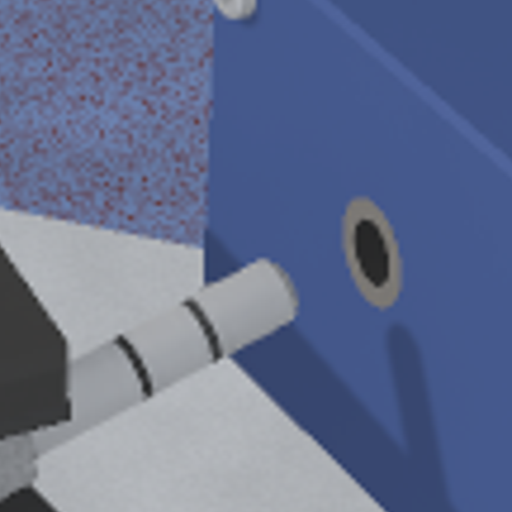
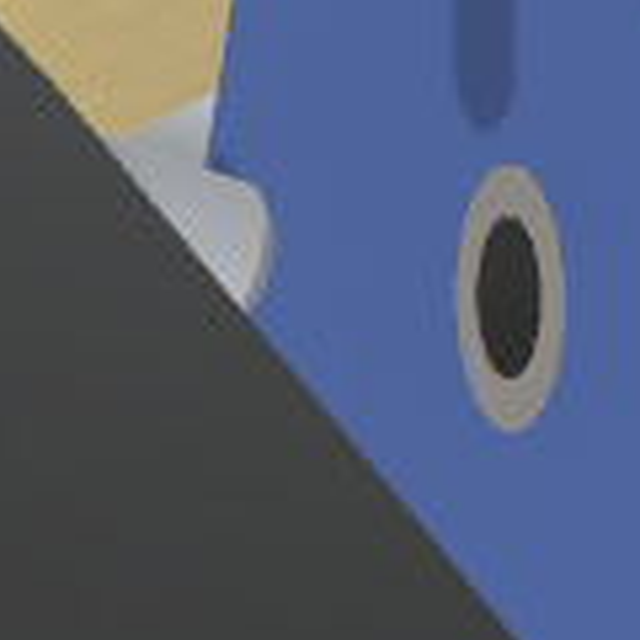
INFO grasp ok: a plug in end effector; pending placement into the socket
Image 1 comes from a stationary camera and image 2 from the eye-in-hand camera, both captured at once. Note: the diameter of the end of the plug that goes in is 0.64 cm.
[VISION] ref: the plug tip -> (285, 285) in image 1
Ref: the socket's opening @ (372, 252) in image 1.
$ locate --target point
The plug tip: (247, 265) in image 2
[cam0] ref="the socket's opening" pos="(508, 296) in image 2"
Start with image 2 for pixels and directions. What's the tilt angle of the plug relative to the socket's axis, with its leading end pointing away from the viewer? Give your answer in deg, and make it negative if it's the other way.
8

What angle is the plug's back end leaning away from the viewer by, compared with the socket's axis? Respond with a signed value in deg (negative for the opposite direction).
-8

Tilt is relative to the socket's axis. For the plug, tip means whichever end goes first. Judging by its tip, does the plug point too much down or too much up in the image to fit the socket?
down

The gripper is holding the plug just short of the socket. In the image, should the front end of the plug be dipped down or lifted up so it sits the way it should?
up

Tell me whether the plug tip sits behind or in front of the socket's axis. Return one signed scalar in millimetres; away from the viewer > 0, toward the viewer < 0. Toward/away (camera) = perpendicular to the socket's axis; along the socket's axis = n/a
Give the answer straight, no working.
1.1

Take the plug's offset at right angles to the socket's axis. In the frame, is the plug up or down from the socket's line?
It's up from the line in the frame.

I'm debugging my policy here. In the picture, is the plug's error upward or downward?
Upward
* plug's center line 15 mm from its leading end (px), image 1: (148, 358)
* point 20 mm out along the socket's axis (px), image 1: (187, 302)
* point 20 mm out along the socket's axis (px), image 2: (15, 266)
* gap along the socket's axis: 10.3 mm
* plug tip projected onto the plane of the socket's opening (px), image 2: (497, 280)
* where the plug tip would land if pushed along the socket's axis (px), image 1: (379, 259)
